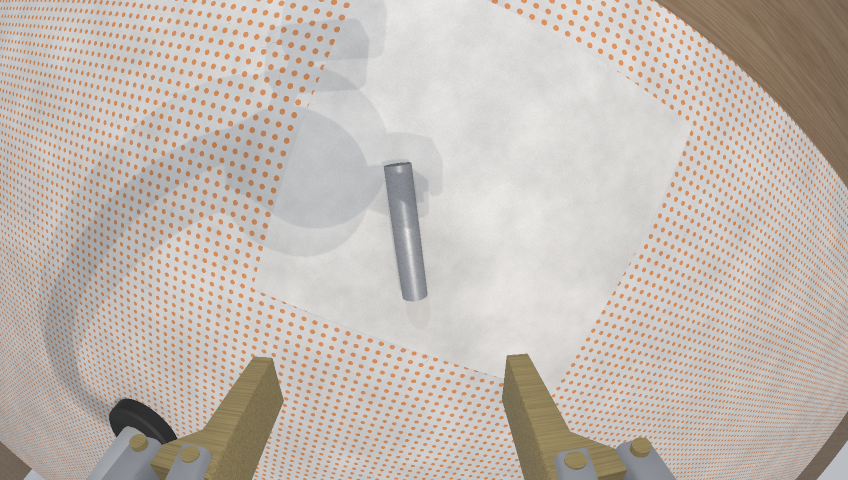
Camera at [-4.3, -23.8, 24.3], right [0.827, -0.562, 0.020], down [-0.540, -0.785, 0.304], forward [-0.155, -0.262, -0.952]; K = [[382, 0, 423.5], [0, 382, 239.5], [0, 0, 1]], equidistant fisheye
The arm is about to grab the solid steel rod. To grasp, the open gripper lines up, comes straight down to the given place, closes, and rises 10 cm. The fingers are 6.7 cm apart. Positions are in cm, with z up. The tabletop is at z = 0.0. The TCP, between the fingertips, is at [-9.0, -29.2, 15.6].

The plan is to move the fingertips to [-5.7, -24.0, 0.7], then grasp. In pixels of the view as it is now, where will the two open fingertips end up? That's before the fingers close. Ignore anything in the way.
[344, 140] and [453, 136]

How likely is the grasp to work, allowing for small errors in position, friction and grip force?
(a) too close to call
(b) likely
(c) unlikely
c
